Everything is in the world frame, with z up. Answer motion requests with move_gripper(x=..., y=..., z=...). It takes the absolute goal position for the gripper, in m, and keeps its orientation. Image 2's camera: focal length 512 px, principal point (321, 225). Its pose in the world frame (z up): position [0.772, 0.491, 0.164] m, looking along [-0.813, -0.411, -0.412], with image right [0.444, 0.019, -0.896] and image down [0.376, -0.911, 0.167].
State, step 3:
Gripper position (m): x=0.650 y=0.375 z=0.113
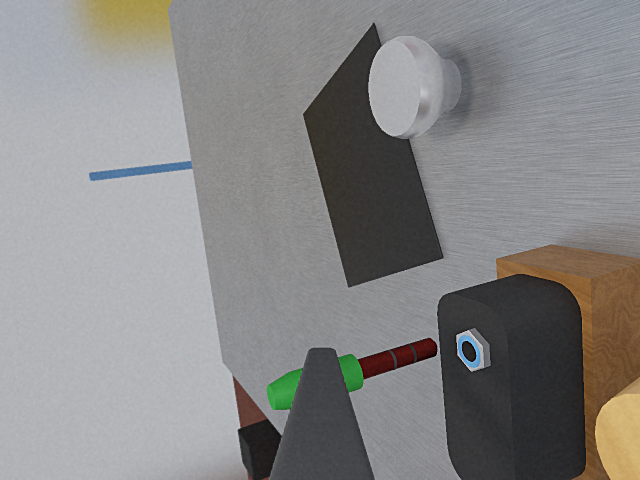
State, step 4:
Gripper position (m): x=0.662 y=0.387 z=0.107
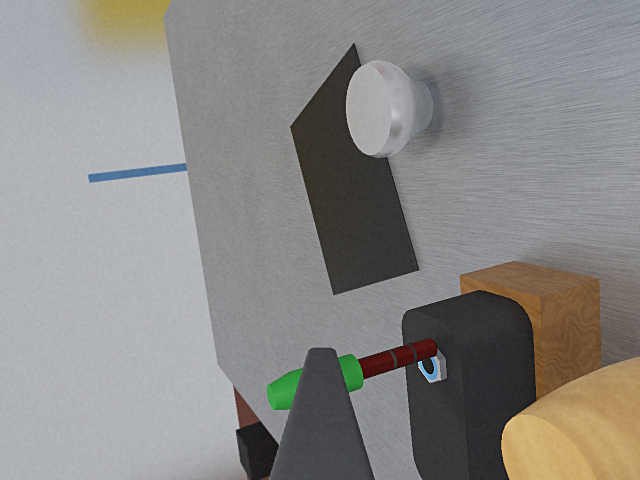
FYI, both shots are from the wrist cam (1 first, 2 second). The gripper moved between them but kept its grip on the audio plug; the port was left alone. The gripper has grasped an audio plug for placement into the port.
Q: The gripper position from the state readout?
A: x=0.662 y=0.387 z=0.107
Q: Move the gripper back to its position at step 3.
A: move_gripper(x=0.650, y=0.375, z=0.113)
